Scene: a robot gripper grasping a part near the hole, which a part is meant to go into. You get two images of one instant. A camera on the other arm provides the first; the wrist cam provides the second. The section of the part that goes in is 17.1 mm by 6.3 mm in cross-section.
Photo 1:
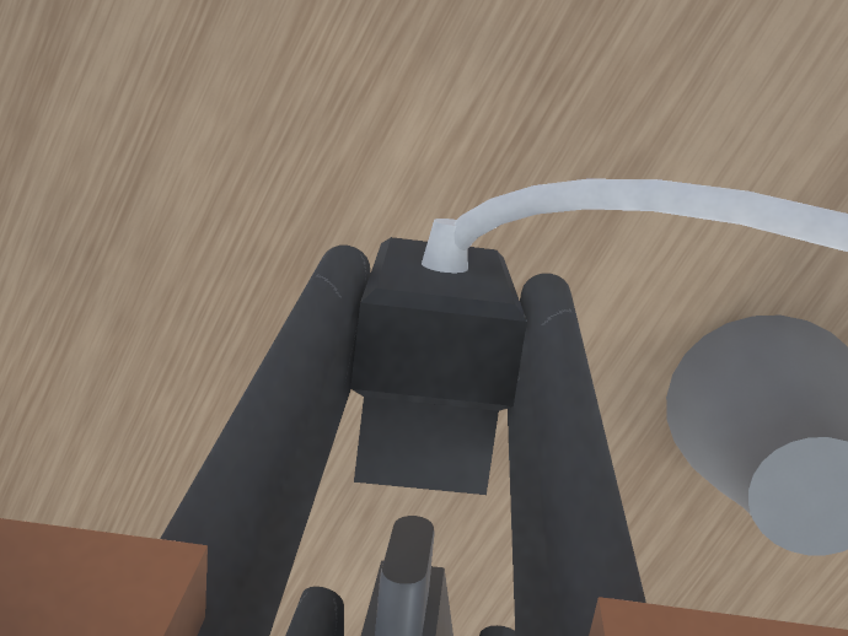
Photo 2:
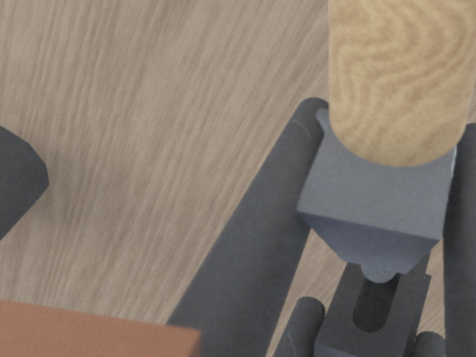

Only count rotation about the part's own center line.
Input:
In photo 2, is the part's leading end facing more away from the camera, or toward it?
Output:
away
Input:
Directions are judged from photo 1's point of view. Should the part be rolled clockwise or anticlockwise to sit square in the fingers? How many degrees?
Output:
clockwise, 4.5°
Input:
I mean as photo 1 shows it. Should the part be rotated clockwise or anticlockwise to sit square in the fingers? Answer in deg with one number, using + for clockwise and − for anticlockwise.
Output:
4.5
